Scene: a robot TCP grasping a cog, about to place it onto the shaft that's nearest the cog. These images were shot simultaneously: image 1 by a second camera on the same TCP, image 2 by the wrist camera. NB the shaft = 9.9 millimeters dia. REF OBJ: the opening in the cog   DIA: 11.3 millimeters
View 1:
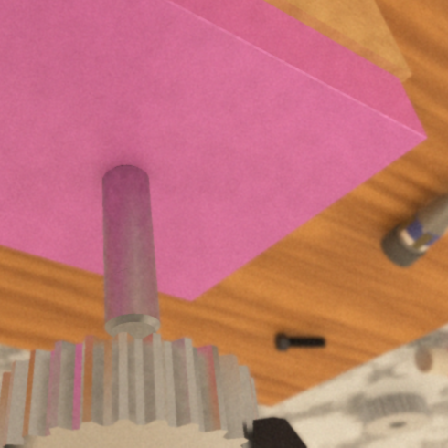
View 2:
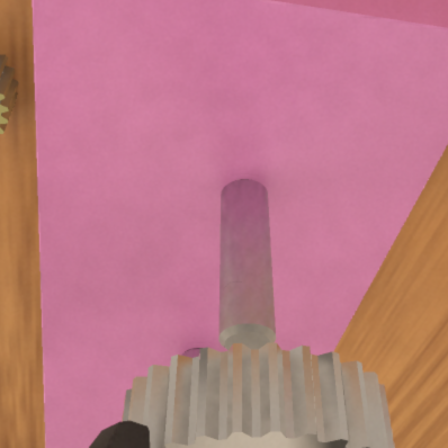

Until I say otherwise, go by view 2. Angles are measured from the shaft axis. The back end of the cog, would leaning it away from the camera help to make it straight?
No
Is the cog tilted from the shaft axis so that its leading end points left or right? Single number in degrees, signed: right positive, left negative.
1
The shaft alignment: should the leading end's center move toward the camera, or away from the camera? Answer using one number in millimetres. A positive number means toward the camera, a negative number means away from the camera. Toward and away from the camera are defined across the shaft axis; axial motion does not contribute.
1.2
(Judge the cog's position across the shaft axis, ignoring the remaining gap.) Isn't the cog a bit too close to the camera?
No
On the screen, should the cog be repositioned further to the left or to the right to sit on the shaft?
It should be repositioned further to the left.
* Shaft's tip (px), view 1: [132, 332]
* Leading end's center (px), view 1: [126, 391]
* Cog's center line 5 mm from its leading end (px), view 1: [126, 423]
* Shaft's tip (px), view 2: [247, 343]
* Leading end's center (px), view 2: [255, 404]
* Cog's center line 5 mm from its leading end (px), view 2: [256, 437]
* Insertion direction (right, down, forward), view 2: [-0.03, -0.67, 0.74]
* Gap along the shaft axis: 9.9 mm
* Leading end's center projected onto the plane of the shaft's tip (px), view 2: [254, 347]
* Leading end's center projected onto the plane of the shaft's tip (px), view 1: [124, 334]
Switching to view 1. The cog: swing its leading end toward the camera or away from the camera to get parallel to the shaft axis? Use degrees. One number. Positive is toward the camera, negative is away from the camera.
1
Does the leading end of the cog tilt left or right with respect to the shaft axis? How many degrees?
Right, 1 degree
